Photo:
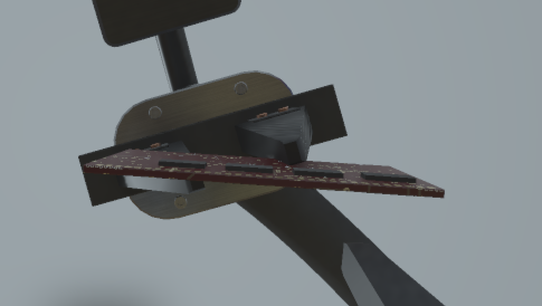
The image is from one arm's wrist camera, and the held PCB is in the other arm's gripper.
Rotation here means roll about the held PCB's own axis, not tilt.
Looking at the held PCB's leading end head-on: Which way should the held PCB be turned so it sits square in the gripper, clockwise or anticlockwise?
Anticlockwise
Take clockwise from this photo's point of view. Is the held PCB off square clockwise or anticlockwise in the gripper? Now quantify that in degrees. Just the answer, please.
19.2° clockwise
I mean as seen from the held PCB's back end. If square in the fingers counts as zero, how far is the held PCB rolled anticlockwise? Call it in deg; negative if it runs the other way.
19.2
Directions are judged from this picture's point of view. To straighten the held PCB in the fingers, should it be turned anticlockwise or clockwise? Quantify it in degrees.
19.2° anticlockwise
